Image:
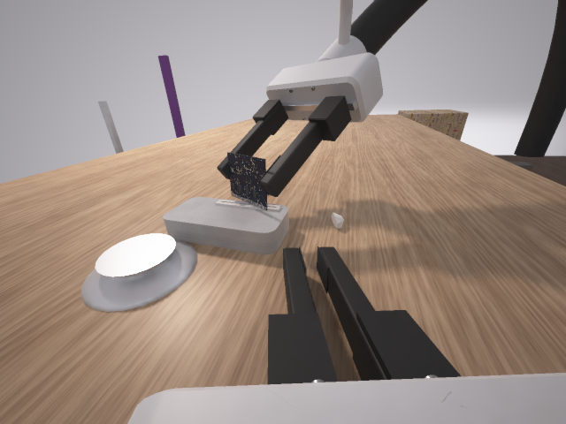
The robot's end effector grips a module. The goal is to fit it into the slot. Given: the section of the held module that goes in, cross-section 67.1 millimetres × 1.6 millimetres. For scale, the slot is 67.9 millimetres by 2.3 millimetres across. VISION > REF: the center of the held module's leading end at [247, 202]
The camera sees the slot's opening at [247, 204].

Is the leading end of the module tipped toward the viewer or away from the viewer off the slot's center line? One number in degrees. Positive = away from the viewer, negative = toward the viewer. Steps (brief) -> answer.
If it were straight, the module would be seen about 67° from end-on
It's seen about 70° from end-on
Its rear end leans 70 - 67 = 3° away from the viewer, so its leading end points toward the viewer
Answer: -3

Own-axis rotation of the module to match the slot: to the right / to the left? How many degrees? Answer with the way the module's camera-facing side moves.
Right, 30°
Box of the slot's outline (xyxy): [220, 201, 276, 207]
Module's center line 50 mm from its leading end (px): [244, 157]
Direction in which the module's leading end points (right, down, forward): [0.02, 0.92, 0.40]
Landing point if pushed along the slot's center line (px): [248, 203]
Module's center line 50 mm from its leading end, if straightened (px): [243, 157]
